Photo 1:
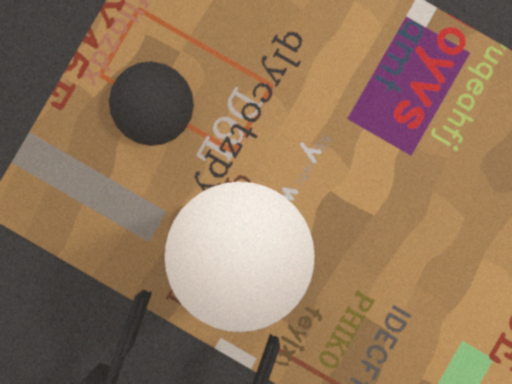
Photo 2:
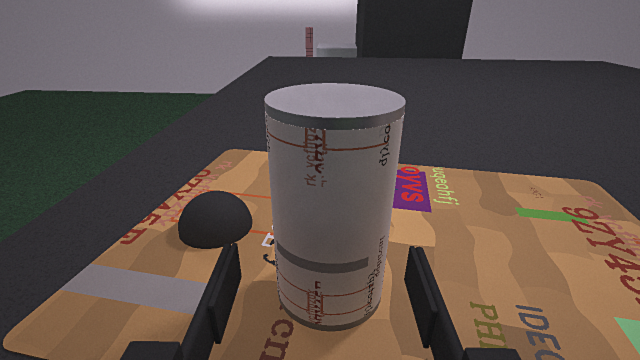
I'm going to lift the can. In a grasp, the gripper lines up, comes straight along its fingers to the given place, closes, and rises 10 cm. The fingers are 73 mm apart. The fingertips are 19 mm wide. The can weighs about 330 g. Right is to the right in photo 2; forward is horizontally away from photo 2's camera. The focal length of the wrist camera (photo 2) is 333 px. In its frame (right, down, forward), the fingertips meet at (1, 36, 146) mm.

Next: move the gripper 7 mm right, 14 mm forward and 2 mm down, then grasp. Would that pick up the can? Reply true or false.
false
